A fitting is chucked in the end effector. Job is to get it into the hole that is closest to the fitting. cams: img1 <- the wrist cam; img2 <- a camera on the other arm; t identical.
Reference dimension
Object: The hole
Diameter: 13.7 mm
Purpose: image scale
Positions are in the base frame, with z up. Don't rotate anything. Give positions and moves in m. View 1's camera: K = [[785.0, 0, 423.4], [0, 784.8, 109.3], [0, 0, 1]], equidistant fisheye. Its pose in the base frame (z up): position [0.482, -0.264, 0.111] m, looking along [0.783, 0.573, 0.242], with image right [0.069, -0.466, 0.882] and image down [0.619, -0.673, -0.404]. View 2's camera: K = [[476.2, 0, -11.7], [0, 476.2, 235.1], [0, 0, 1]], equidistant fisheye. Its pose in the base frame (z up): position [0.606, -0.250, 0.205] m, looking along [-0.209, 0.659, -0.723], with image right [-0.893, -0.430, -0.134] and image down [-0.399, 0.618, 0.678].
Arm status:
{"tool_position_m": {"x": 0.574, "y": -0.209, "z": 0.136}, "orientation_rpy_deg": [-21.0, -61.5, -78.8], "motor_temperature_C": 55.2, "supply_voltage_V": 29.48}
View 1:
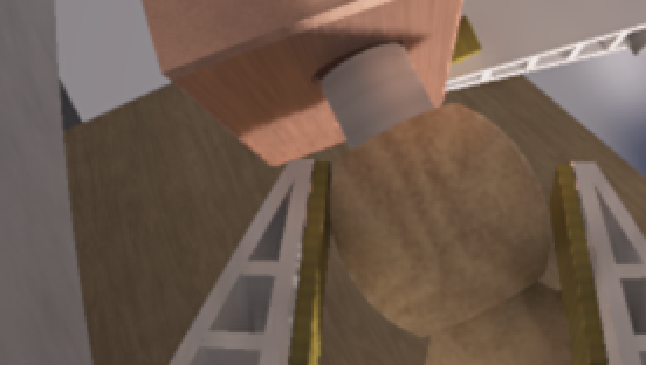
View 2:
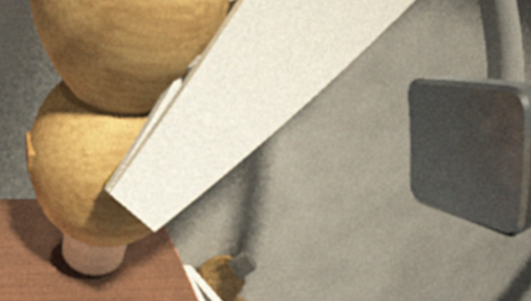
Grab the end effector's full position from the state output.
{"x": 0.574, "y": -0.209, "z": 0.136}
